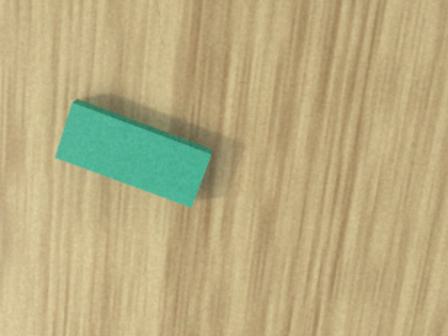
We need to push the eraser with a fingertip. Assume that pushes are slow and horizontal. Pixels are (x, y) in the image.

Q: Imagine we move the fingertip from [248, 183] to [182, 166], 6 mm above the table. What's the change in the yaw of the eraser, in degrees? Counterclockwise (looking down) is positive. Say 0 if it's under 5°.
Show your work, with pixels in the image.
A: In the image, it goes mostly left.
The center of mass is at [134, 153].
The push's line passes through the center of mass.
Pushing left, through the center of mass, slides it with almost no turn.
Answer: 0
